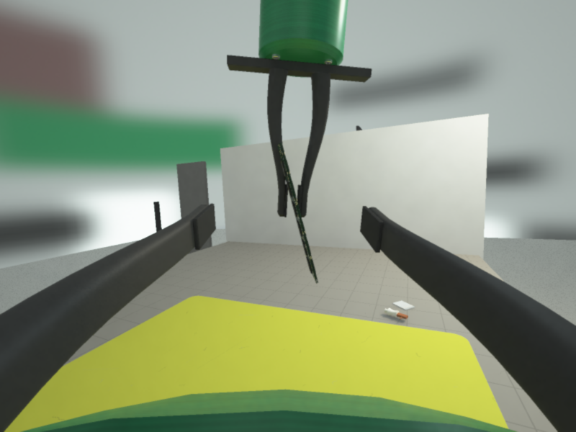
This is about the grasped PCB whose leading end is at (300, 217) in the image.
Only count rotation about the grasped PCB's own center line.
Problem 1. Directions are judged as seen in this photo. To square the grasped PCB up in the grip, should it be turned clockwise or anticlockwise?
Clockwise

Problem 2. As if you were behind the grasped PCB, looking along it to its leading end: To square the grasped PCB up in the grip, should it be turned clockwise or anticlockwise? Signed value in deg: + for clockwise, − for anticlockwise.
-18
